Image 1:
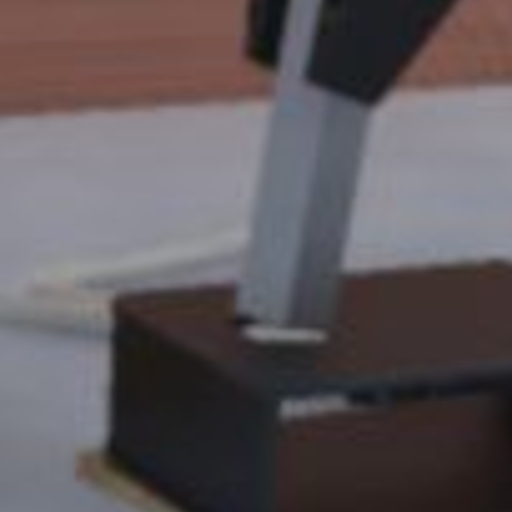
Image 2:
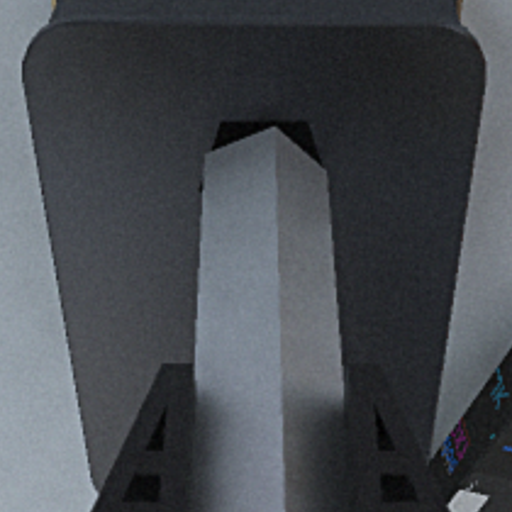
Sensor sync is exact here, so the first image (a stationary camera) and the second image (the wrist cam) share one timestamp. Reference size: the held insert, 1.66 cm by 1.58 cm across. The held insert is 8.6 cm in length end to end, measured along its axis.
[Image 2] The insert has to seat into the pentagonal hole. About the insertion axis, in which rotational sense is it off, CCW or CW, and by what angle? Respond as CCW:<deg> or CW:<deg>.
CCW:25
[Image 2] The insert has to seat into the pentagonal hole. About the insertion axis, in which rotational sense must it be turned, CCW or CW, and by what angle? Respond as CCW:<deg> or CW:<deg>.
CW:25
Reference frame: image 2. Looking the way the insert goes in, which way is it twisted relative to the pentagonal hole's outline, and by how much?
Counterclockwise, 25°
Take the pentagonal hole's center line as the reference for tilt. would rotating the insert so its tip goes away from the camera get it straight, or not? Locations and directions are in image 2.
yes
